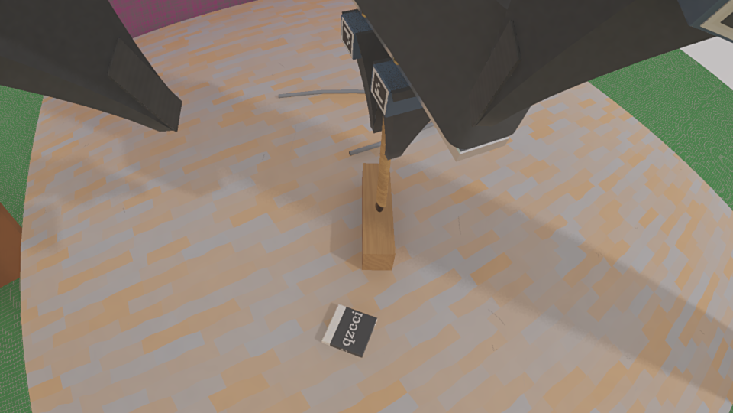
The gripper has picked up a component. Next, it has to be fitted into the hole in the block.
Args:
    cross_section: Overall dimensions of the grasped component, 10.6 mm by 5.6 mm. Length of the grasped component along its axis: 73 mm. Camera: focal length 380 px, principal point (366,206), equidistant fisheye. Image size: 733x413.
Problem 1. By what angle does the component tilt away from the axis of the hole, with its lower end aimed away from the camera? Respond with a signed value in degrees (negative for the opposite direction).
-7
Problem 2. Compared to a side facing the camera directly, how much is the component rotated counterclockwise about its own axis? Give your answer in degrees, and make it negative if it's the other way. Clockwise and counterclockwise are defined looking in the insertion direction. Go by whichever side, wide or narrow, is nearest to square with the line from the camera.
+29
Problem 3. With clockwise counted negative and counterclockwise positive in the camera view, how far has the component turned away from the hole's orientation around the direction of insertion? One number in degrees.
+23°
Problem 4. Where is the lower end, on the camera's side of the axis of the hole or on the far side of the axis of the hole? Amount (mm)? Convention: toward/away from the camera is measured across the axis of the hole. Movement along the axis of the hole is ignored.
Camera's side, 2.6 mm
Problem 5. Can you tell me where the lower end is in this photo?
(380,202)
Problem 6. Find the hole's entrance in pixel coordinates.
(379,206)
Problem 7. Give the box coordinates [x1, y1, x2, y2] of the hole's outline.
[375, 200, 383, 212]
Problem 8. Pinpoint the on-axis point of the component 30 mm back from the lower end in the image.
(384,168)
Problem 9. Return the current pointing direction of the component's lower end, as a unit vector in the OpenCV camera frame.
[-0.04, 0.72, 0.69]
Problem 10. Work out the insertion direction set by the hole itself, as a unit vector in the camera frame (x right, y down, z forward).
[-0.05, 0.63, 0.77]
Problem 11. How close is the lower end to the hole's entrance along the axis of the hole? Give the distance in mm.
6.8 mm
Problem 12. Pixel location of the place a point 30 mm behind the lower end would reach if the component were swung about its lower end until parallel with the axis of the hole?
(384,172)
